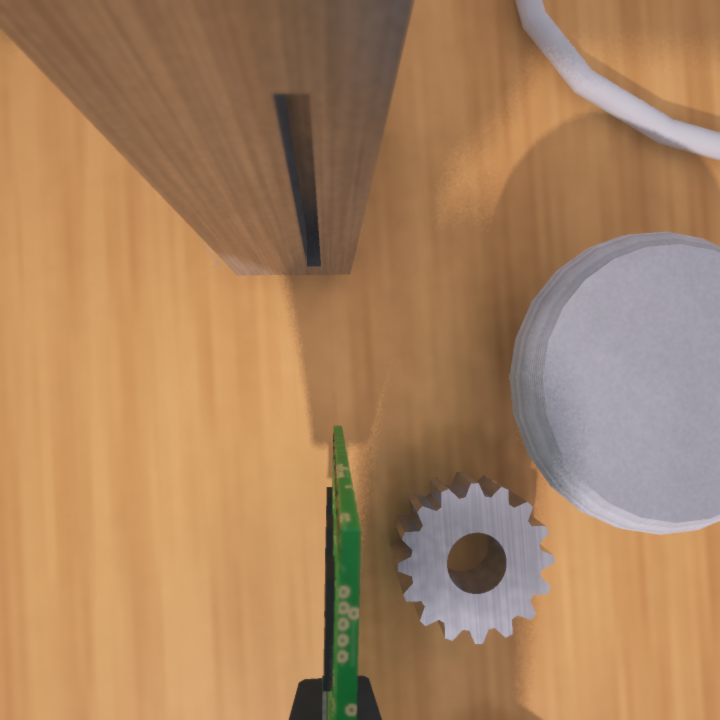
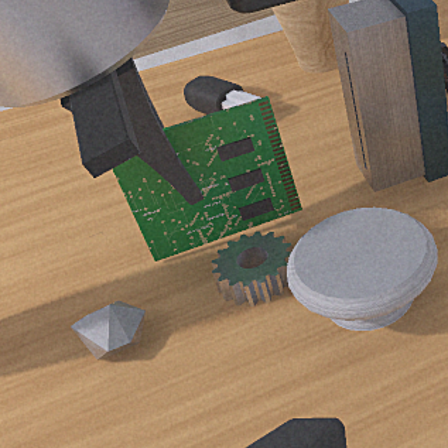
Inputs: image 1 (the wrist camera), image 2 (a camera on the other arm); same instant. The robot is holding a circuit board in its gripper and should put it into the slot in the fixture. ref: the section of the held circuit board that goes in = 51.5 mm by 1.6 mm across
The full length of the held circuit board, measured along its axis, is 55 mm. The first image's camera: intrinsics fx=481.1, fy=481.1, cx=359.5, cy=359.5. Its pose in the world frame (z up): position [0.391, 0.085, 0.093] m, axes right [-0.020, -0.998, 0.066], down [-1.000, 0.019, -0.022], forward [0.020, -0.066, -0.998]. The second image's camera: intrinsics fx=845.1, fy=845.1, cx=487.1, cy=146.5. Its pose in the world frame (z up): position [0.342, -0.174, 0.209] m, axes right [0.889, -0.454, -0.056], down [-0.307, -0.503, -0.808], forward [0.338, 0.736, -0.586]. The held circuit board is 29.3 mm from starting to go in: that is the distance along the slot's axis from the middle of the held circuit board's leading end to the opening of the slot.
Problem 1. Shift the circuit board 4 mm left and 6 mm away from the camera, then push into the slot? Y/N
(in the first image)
No. That move goes the wrong way. Tilt the circuit board's back end 2° right and 2° towards the camera, pivoting on its leading end. Move the circuit board 4 mm left and 6 mm towards the camera. Then push it straight in.
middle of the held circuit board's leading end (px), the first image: (341, 455)
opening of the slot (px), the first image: (307, 219)
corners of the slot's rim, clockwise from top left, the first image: (272, 93), (309, 93), (321, 266), (307, 266)
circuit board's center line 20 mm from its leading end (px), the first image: (338, 606)
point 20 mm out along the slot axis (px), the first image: (310, 386)
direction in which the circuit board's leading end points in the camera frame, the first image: [0.02, -1.00, -0.02]
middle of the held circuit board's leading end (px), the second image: (286, 155)
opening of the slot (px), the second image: (356, 113)
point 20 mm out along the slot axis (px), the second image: (304, 129)
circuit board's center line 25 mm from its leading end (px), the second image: (217, 178)
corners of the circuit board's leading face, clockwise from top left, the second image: (268, 97), (269, 99), (302, 208), (301, 206)
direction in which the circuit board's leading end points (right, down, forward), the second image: [0.90, -0.32, 0.28]
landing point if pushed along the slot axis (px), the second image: (361, 131)
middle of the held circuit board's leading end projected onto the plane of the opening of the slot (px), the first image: (337, 233)
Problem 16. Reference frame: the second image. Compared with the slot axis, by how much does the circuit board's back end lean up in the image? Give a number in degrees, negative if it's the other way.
-1
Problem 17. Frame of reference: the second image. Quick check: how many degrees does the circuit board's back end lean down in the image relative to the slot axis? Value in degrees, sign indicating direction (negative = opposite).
1
